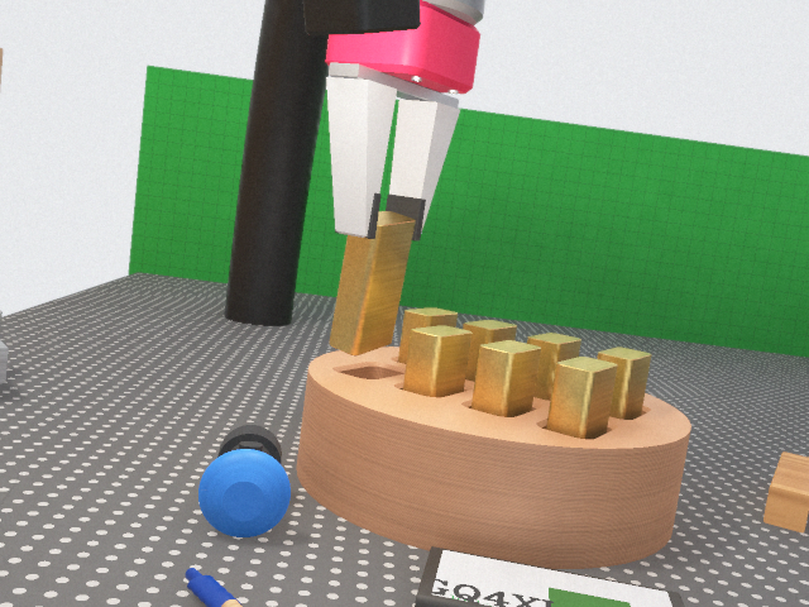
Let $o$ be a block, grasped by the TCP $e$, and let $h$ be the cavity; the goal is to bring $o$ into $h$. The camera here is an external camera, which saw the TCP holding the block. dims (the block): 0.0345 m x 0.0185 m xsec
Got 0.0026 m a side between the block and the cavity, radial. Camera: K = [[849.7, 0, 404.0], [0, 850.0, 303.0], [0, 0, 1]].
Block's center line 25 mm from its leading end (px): (369, 298)
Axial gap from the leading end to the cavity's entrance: 13.9 mm

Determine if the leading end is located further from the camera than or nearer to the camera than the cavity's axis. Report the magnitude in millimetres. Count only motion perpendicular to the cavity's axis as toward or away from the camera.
Can't tell exactly from this view: somewhere between 16.0 mm nearer and 2.0 mm nearer. A closer look or another angle would help.
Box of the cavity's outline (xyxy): [336, 362, 406, 378]
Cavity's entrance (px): (372, 370)
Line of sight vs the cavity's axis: 78.0°

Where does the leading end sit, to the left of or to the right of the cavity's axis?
Left

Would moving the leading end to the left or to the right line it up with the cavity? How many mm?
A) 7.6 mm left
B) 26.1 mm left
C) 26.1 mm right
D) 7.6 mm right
D

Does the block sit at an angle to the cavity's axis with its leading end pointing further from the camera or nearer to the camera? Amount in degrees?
10.7° further

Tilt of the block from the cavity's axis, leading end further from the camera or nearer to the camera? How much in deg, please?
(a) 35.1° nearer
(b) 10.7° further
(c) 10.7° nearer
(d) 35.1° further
b
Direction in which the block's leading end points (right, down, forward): [-0.19, 0.93, 0.31]

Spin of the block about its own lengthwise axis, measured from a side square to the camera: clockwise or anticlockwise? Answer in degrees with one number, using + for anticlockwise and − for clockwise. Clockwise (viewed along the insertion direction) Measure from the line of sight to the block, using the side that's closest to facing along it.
-33.3
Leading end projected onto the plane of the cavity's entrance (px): (357, 370)
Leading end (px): (360, 343)
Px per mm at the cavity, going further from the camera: 0.4
